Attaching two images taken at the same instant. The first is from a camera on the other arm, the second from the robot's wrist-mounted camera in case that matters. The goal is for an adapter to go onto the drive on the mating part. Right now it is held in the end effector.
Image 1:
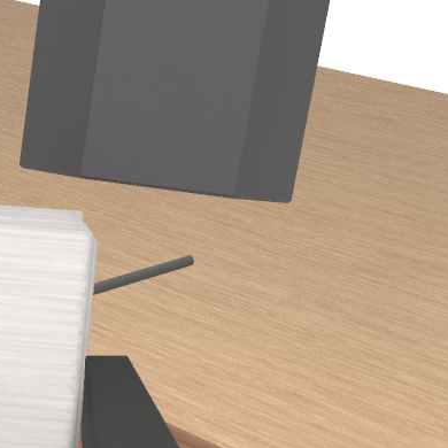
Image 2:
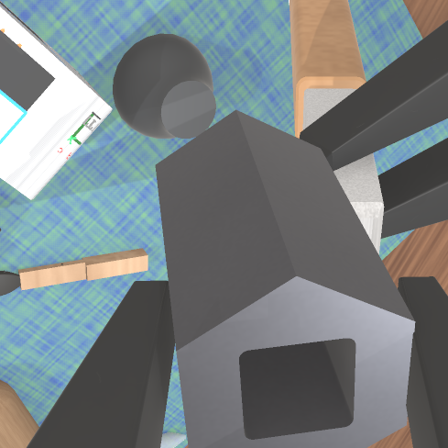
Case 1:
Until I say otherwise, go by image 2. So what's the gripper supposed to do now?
Swing the adapter's back end 9.7° left and 3.1° farther from the camera, pivoting on its leading end. Turn it 2.1° clockwise, as seen from its back end. Shift the adapter 17.7 mm right and 12.3 mm farther from the camera. Then slide it straight on.
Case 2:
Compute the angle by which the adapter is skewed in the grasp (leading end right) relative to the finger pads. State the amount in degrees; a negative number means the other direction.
-9.6
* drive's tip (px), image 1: (31, 212)
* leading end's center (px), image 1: (153, 185)
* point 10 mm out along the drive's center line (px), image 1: (40, 106)
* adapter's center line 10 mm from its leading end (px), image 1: (168, 92)
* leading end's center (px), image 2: (241, 199)
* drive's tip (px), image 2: (346, 239)
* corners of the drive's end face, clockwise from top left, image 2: (318, 213), (378, 213), (373, 263), (316, 263)
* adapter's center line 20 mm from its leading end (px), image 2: (259, 260)
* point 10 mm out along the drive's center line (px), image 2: (350, 270)
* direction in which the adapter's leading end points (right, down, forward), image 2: [-0.16, -0.57, 0.81]
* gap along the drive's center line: 6.1 mm
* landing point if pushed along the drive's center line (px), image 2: (242, 181)
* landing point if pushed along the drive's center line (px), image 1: (148, 240)
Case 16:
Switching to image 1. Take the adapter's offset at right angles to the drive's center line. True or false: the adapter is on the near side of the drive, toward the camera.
False
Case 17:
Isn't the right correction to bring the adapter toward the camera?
Yes
